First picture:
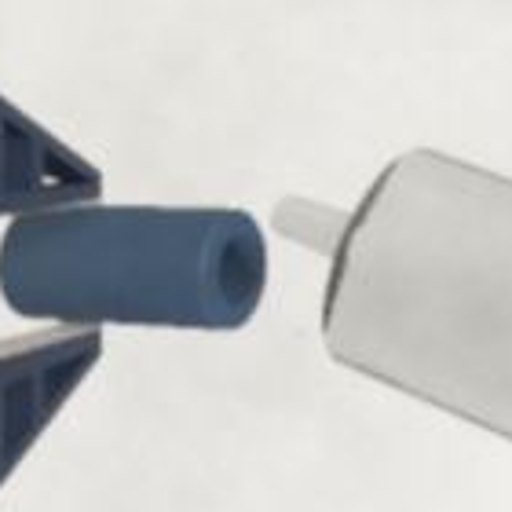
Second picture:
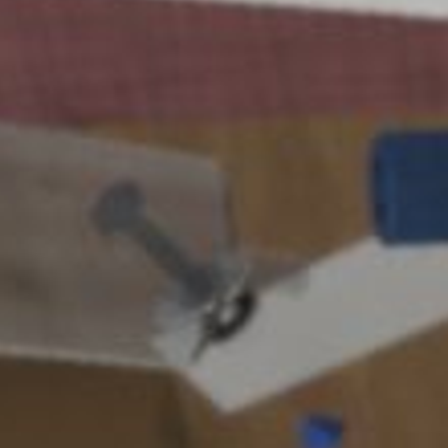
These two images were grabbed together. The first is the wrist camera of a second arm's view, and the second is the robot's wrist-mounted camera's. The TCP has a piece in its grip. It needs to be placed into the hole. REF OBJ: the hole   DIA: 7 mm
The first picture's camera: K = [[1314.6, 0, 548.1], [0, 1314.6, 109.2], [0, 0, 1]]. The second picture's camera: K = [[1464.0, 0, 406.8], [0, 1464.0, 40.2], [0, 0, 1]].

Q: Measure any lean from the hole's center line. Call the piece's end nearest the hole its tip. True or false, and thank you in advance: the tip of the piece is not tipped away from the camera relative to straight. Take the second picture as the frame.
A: False
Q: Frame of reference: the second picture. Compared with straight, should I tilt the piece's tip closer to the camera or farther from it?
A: Closer to the camera.
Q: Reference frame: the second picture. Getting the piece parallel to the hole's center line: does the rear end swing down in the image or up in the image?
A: Down
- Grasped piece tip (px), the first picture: (281, 212)
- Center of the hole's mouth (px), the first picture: (237, 269)
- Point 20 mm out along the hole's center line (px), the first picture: (425, 277)
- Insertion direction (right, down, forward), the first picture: [-0.95, 0.00, 0.32]
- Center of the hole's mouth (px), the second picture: (379, 189)
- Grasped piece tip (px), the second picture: (302, 277)
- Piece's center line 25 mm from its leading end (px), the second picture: (62, 245)
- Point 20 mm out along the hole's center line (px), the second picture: (184, 197)
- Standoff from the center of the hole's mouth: 8.3 mm
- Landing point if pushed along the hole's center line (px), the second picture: (382, 272)
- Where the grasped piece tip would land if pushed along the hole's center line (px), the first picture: (203, 209)
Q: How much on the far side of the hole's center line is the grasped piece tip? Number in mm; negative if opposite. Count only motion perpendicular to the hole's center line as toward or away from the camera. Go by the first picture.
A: -6.5
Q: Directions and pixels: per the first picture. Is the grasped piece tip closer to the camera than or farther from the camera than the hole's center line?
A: Closer
